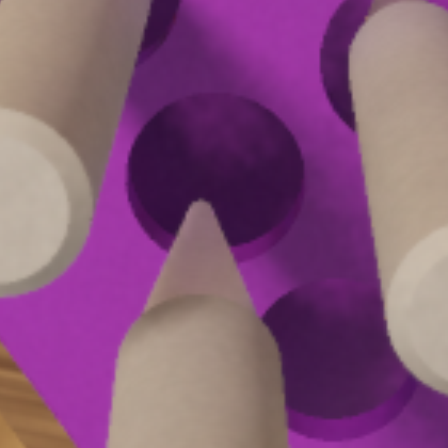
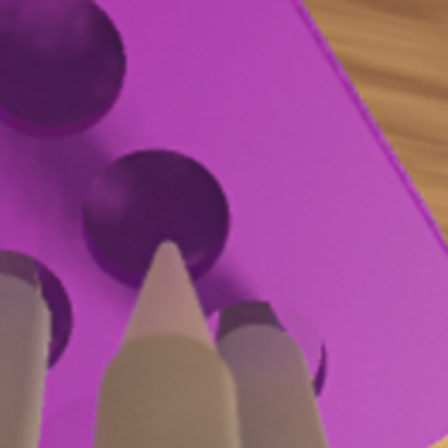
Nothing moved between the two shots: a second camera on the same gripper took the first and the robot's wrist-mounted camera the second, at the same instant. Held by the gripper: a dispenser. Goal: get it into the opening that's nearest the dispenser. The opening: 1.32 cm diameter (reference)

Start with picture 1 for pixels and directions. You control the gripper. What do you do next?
It's lined up and straight, so slide it straight in.

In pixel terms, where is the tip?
(200, 212)

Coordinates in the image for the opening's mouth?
(215, 180)

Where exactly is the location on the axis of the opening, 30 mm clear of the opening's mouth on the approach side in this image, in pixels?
(203, 316)

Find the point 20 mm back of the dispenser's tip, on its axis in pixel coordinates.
(199, 305)

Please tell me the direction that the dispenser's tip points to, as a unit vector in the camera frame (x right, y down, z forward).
[-0.06, -0.36, 0.93]

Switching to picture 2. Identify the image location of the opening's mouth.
(156, 221)

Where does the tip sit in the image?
(167, 251)

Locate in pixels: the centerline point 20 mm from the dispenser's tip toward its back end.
(167, 336)

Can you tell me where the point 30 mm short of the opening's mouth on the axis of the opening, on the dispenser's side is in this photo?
(163, 344)

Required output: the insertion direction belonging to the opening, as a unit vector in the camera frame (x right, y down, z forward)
[-0.09, -0.36, 0.93]

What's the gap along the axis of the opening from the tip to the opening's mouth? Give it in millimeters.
8 mm

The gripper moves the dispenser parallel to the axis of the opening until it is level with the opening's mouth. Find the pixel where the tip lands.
(165, 221)

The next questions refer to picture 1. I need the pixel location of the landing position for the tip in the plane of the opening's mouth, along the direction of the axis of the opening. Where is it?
(204, 179)

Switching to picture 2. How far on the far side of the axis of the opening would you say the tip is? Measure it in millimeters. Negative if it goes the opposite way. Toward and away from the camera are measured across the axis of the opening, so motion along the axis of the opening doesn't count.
0
